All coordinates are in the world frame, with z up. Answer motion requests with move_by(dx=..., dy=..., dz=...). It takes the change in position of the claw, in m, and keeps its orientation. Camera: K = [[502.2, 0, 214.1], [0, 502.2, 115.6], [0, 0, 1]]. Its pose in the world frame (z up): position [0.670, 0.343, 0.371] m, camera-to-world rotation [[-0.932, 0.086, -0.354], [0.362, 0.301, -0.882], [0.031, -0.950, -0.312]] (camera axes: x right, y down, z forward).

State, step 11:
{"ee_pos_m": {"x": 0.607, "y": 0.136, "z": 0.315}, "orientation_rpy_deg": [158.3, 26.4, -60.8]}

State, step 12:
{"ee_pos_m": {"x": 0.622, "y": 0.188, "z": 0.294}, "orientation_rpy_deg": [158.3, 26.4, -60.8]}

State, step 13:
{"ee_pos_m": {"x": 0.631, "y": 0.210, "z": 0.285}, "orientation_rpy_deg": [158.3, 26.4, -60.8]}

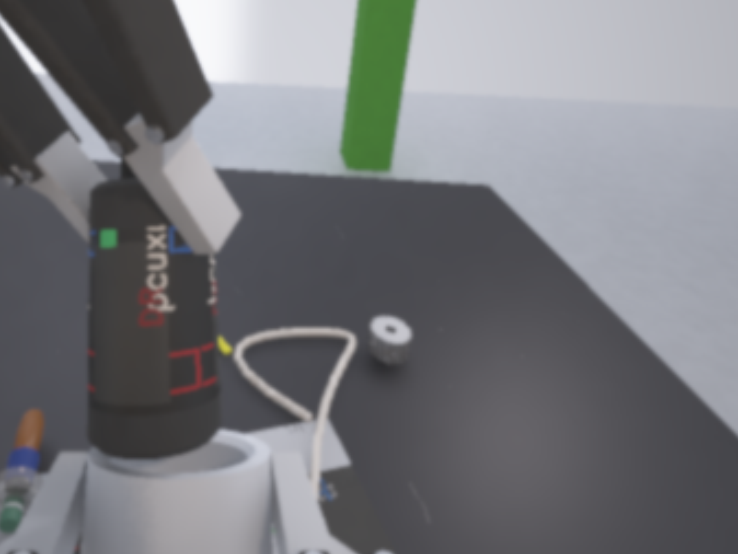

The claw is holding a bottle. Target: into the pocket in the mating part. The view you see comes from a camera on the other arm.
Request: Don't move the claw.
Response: move_by(dx=0.000, dy=0.000, dz=0.000)
